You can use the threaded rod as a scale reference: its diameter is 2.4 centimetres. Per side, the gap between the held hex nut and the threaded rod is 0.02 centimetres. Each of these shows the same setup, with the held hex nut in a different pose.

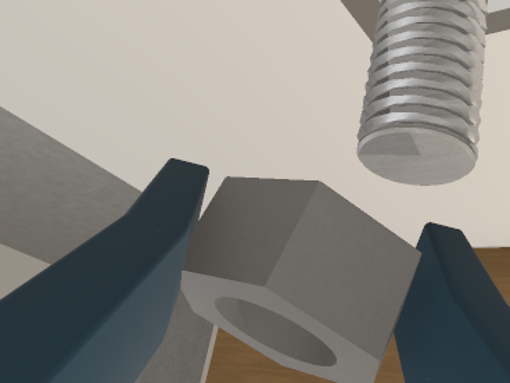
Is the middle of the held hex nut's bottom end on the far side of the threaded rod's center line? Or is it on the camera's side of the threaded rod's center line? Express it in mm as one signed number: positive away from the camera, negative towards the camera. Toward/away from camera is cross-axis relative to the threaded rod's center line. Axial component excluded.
6
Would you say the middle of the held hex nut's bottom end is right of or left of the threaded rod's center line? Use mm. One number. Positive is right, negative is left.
-16
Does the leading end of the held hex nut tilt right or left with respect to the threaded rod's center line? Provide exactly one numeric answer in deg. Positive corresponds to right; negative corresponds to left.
14
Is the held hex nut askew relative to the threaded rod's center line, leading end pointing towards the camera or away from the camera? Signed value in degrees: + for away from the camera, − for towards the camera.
6
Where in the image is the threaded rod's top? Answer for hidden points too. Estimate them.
[414, 161]

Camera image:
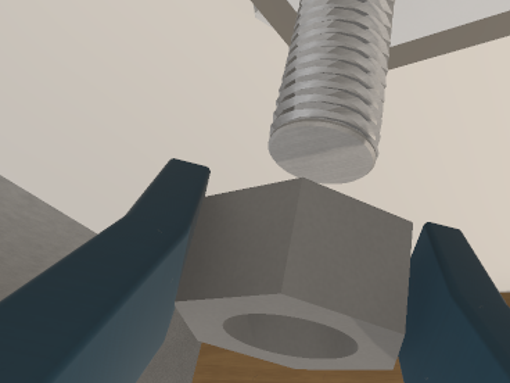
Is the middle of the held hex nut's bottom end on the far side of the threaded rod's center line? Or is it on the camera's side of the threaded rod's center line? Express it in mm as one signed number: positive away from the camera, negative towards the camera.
0
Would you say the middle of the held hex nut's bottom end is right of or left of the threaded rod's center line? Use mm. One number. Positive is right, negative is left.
0
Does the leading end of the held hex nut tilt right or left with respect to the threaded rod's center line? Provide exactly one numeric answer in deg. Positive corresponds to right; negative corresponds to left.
0
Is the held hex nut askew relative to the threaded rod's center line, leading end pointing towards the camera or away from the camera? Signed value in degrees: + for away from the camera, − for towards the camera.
0
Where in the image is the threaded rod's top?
[321, 157]

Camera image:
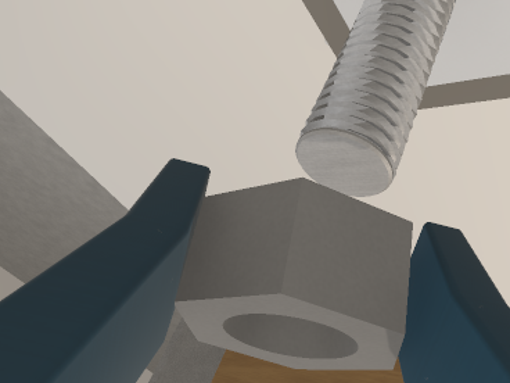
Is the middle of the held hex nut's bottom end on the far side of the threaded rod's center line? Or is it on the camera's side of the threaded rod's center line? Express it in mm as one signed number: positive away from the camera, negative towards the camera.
-7
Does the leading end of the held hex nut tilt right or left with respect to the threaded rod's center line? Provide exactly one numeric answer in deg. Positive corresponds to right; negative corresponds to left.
-12
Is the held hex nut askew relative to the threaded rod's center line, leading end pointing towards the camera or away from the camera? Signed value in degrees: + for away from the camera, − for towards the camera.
-1
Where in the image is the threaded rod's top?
[342, 167]

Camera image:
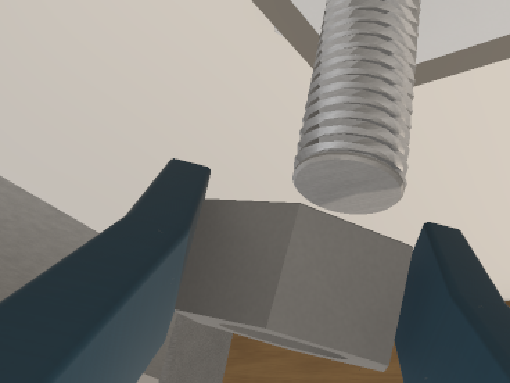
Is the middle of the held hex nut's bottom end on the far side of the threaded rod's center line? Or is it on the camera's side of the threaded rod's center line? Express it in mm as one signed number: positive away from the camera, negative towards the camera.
0
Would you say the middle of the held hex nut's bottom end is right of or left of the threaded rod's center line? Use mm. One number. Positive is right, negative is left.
-6
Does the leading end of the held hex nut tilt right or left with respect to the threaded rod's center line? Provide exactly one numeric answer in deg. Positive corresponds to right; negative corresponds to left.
5
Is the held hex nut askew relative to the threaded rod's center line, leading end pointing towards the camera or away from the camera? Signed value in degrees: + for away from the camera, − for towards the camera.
-12
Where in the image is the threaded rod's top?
[347, 188]

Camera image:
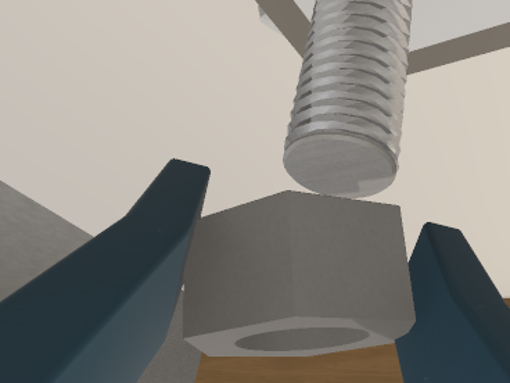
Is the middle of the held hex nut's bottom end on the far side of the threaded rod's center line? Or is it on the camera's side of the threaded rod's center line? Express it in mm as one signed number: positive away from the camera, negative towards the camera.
3
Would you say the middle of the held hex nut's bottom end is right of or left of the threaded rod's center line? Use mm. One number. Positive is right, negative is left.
-6
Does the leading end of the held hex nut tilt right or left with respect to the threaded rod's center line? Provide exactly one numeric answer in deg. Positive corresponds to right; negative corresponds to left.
-13
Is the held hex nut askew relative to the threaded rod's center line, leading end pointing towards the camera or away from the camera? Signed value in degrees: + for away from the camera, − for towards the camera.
-7
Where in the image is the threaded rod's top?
[338, 171]
